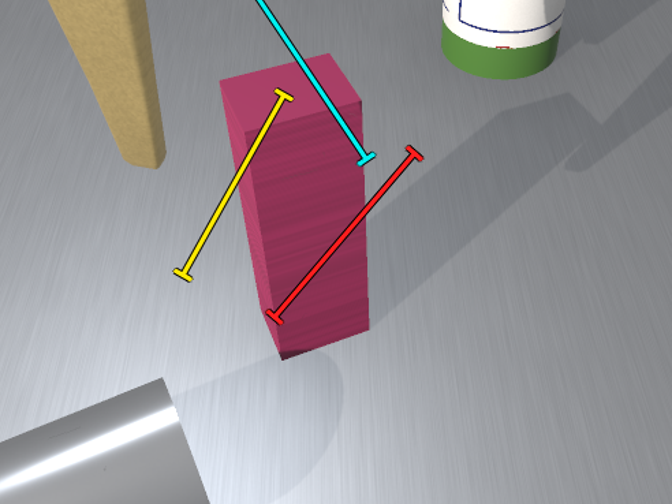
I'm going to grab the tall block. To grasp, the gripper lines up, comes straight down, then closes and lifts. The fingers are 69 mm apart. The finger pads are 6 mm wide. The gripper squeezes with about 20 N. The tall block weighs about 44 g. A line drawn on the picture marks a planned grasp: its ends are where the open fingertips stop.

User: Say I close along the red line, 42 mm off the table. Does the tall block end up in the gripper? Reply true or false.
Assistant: false
